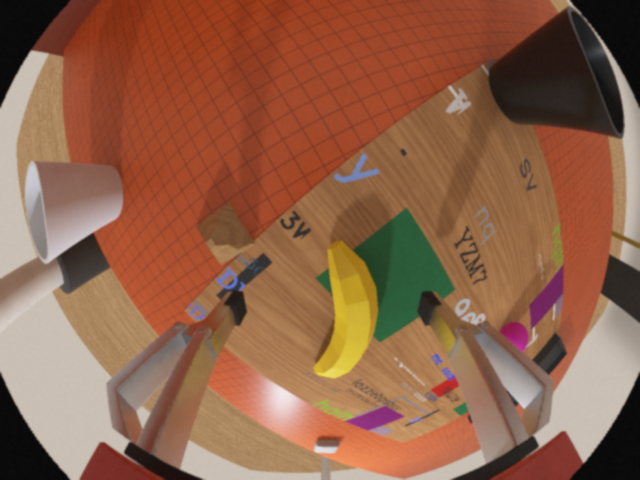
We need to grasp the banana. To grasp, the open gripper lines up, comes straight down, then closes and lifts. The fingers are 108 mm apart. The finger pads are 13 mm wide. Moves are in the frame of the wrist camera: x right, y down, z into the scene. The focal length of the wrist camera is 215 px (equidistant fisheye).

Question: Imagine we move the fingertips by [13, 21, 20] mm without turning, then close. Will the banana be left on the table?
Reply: No

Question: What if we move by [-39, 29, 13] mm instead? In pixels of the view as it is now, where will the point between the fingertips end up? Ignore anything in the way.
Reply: [274, 338]

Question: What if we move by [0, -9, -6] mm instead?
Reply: [334, 294]

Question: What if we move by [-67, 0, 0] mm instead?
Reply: [225, 301]
